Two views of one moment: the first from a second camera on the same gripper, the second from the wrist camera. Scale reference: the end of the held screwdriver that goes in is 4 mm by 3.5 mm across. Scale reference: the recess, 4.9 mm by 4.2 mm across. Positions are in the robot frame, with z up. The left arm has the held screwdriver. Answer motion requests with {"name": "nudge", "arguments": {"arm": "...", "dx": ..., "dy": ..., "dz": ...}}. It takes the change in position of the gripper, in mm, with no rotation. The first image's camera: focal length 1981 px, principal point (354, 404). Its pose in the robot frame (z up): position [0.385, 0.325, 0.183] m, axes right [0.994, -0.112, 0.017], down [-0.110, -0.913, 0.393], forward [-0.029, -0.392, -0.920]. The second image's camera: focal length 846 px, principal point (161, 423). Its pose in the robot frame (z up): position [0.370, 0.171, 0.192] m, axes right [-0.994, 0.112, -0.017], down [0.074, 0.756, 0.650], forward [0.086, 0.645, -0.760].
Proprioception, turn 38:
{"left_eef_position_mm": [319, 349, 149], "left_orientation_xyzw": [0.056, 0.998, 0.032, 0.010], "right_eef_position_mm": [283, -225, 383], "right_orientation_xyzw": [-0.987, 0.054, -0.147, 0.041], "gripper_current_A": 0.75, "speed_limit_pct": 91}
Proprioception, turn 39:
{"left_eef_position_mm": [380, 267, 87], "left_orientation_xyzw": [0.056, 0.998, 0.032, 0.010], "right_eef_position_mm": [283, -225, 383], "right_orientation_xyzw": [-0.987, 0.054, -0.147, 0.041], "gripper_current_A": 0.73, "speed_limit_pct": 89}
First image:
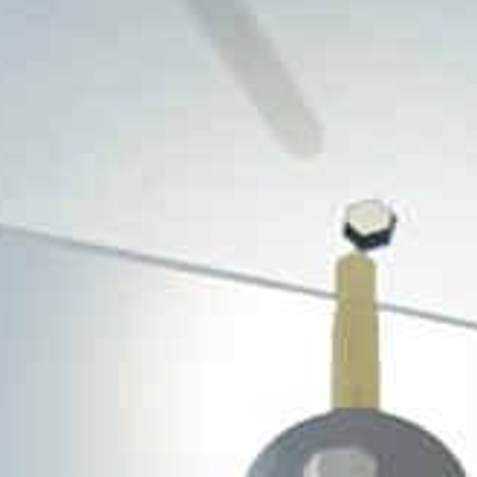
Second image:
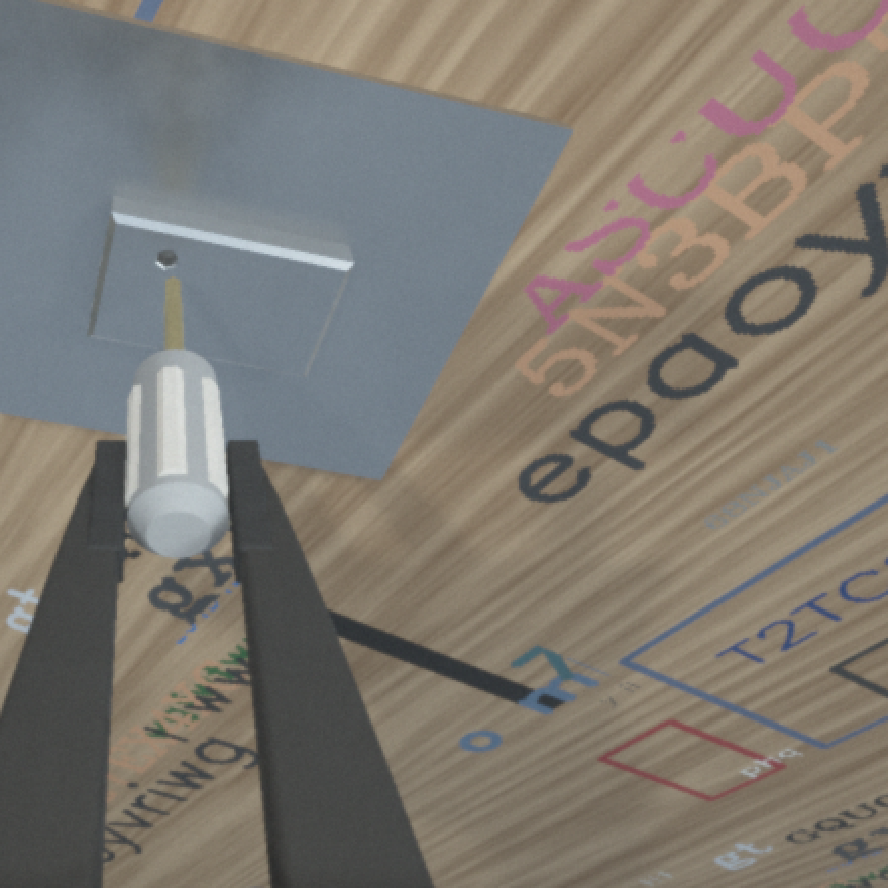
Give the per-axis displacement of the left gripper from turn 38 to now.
[61, -82, -62]

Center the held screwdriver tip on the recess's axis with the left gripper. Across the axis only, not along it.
{"name": "nudge", "arguments": {"arm": "left", "dx": 1, "dy": 0, "dz": 0}}
